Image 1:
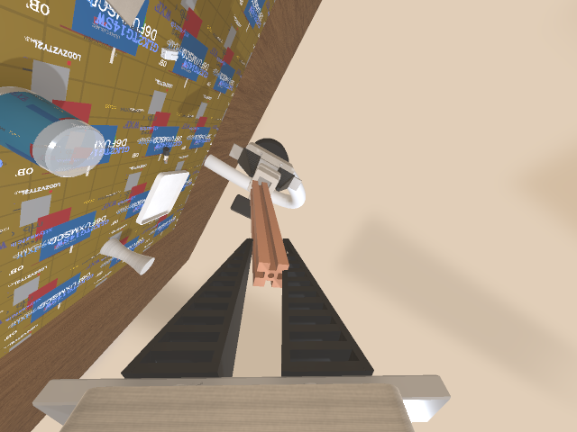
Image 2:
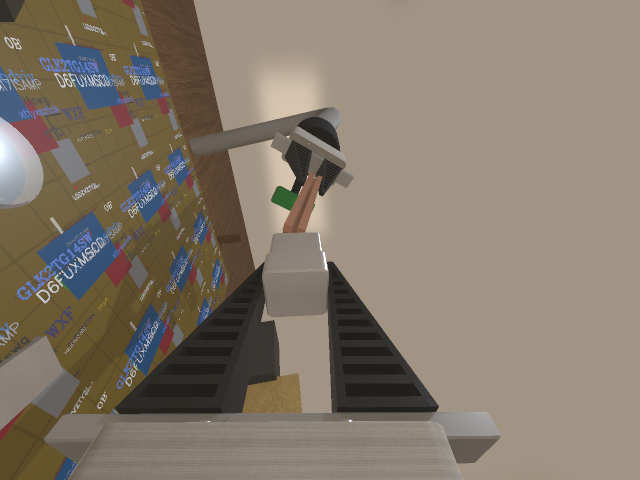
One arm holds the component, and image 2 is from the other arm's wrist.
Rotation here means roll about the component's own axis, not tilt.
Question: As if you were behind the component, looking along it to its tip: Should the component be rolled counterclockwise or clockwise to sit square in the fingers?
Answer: Counterclockwise

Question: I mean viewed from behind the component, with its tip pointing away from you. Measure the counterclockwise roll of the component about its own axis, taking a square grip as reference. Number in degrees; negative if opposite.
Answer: -13

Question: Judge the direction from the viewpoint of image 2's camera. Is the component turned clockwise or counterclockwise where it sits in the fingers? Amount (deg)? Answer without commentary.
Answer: 13° counterclockwise

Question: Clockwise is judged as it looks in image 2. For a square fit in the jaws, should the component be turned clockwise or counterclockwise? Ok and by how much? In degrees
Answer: 13° clockwise
